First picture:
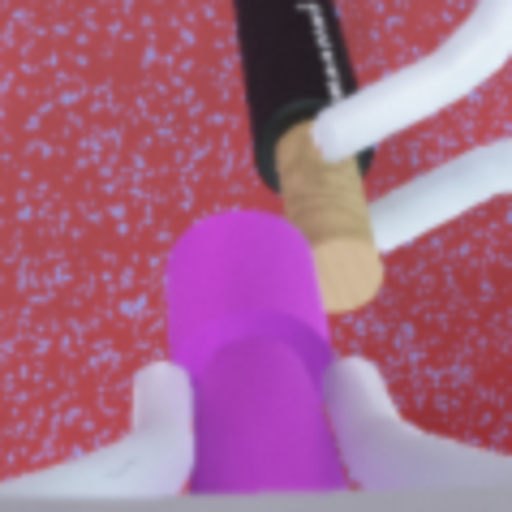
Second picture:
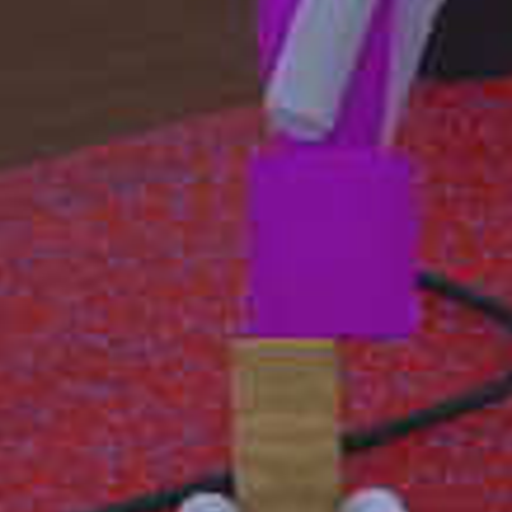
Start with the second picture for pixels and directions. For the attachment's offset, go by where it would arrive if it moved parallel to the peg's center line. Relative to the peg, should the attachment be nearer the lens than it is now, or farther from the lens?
Nearer

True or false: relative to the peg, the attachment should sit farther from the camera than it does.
False

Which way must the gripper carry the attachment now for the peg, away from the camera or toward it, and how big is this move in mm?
Toward the camera, 10.3 mm.

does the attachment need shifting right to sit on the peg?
no
